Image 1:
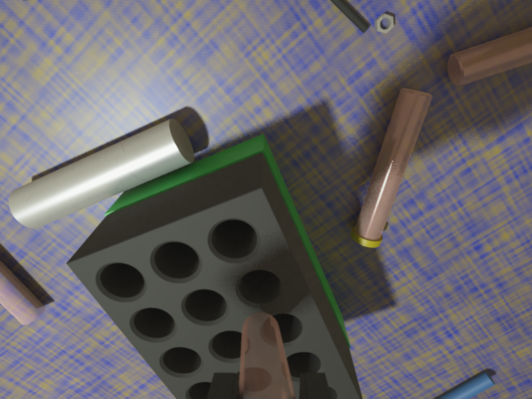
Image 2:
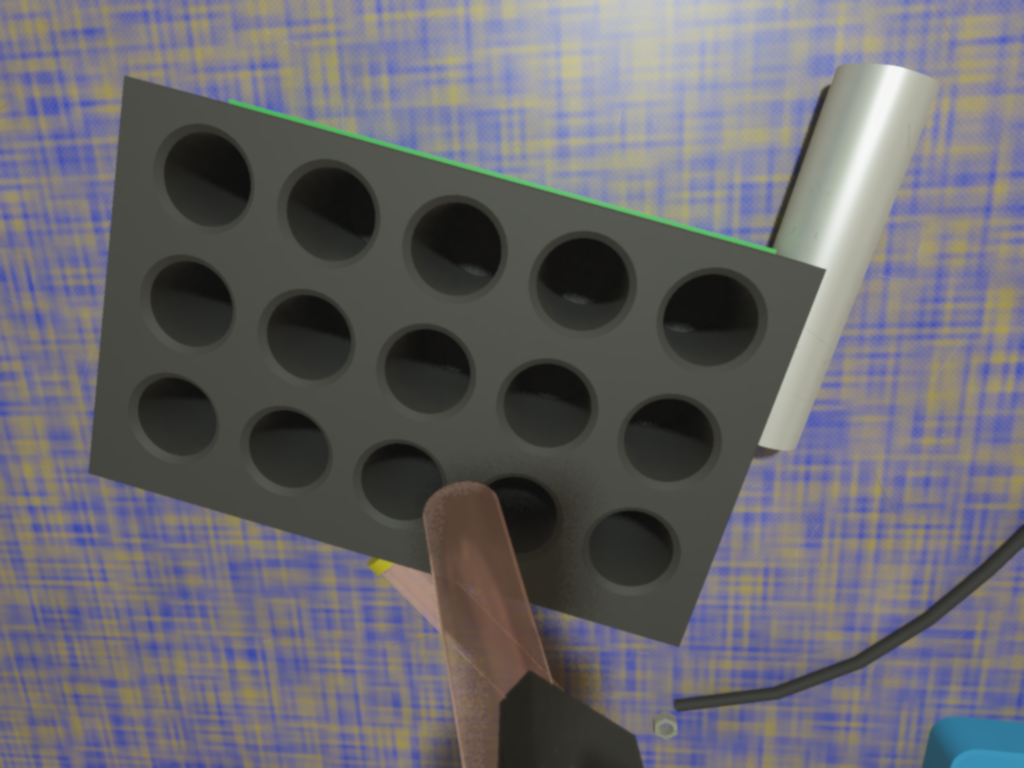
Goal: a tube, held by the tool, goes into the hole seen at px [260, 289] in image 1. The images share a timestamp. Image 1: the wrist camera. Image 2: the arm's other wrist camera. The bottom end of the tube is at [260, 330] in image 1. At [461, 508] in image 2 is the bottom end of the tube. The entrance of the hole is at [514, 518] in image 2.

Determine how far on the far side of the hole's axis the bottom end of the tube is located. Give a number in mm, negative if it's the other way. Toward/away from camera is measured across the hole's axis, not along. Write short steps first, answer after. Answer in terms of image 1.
Image 1: tip at [260, 330], hole at [260, 289]
Image 2: tip at [461, 508], hole at [514, 518]
Let g be the gap along the axis, d the offset away from image 1's camera, and s the offset to the right in image 1
s ≈ 0.5 mm
In image 1 it looks 21.0 mm out along the axis: 0.64 g + 0.77 d = 21.0
In image 2 it looks 0.9 mm out along the axis: 0.45 g - 0.39 d + 0.8 s = 0.9
Solving: g = 14.4 mm, d = 15.3 mm
Final answer: 15.3
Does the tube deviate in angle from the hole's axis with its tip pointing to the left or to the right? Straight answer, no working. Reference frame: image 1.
Left
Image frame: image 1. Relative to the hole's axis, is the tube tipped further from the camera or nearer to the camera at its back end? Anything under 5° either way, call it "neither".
Nearer
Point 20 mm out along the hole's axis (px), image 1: [259, 315]
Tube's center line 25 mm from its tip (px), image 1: [262, 349]
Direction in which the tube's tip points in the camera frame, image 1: [-0.06, 0.00, 1.00]
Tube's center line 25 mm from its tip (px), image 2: [478, 583]
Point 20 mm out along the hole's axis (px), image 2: [506, 554]
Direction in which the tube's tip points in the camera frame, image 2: [-0.22, -0.53, 0.82]
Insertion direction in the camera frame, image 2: [0.10, -0.26, 0.96]
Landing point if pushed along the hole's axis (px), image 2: [470, 486]
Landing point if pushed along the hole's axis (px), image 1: [260, 310]
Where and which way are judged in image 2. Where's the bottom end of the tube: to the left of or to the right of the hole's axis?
Left
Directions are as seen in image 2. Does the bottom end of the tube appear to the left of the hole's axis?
Yes
